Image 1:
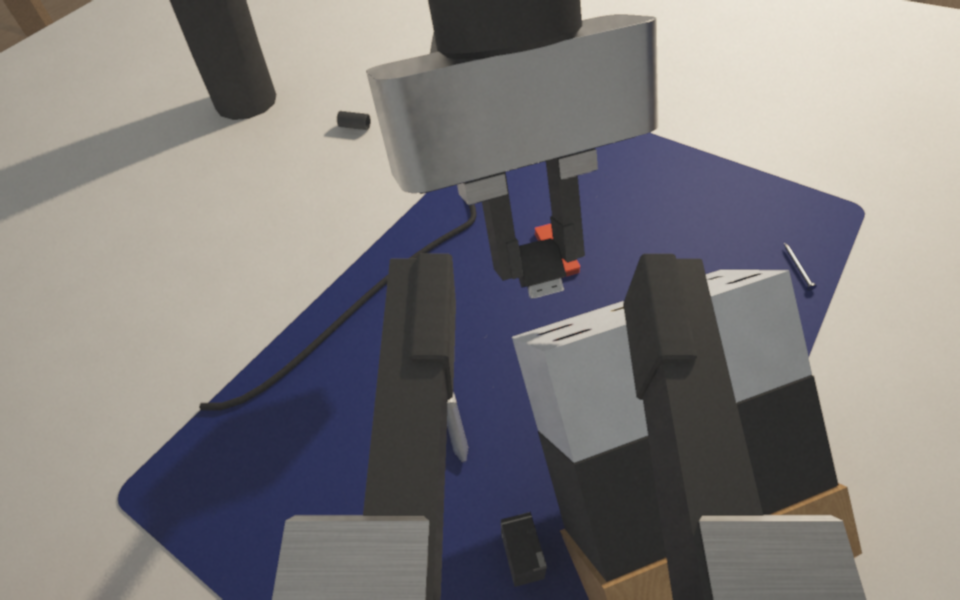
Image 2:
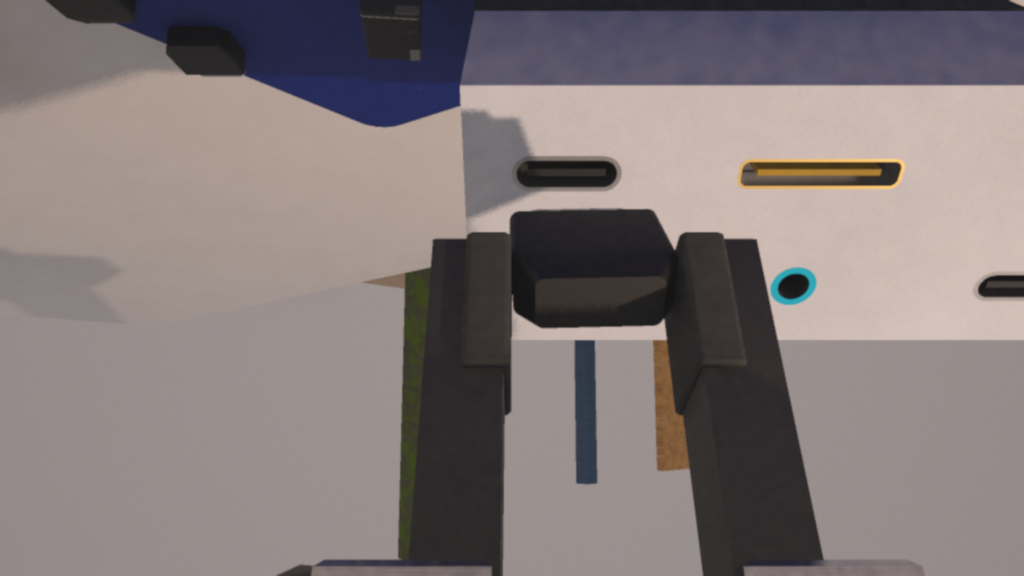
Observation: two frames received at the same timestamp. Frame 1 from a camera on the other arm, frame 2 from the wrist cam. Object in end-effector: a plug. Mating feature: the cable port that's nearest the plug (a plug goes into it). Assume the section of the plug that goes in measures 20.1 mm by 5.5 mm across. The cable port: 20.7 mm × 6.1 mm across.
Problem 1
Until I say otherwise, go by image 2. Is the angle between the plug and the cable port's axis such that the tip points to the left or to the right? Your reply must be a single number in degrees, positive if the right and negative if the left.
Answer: -3
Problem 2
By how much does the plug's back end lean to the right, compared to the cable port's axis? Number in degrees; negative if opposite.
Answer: 3
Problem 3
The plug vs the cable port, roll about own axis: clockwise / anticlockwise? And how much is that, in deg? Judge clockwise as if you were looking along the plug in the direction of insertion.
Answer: 0°
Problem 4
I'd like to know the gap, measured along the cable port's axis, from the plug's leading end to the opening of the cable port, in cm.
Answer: 2.0 cm
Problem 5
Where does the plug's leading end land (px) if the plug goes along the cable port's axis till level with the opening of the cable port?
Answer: (571, 174)
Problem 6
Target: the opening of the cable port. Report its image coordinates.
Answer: (566, 174)
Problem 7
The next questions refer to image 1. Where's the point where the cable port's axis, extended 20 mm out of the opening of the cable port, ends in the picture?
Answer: (545, 295)
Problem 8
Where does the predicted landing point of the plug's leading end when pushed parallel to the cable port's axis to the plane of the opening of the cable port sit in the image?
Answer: (556, 329)
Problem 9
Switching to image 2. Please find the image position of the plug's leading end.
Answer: (577, 221)
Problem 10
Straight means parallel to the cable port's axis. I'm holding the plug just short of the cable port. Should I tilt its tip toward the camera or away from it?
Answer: Toward the camera.
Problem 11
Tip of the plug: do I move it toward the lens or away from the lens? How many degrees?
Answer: Toward the lens, 5°
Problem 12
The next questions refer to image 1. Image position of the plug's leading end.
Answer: (547, 294)
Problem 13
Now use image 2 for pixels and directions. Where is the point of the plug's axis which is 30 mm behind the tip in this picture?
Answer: (600, 302)
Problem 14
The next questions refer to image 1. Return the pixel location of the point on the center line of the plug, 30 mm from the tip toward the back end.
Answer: (533, 242)
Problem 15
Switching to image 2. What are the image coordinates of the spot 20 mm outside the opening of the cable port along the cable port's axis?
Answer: (572, 220)
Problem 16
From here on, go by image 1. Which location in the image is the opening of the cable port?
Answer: (555, 329)
